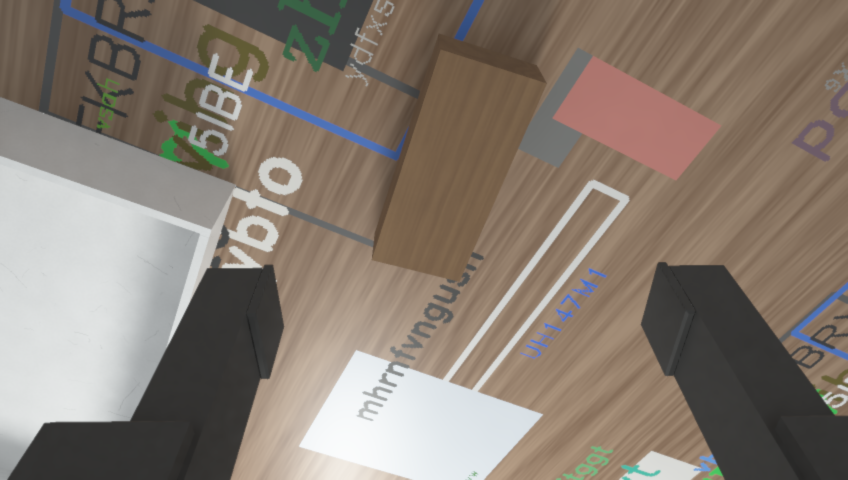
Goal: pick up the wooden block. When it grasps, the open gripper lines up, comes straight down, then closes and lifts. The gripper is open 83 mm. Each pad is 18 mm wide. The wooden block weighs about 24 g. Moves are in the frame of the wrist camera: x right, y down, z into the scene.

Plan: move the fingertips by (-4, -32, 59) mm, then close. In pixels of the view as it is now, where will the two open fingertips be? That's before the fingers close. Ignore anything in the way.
(311, 179) and (565, 177)

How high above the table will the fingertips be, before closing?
10 mm

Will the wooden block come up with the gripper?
Yes
